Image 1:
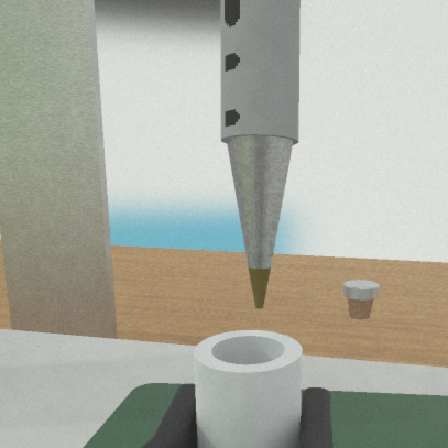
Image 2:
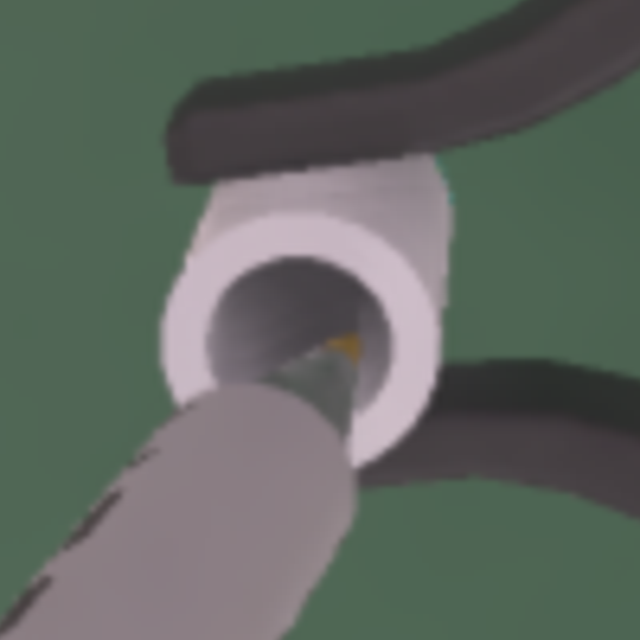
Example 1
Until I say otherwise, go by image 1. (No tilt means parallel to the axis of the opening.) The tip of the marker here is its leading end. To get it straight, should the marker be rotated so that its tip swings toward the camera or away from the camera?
Away from the camera

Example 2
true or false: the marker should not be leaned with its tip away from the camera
false

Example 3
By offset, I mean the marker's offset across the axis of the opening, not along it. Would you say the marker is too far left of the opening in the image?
No

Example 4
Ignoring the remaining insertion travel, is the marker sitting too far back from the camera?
No.

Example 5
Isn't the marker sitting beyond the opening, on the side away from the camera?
No
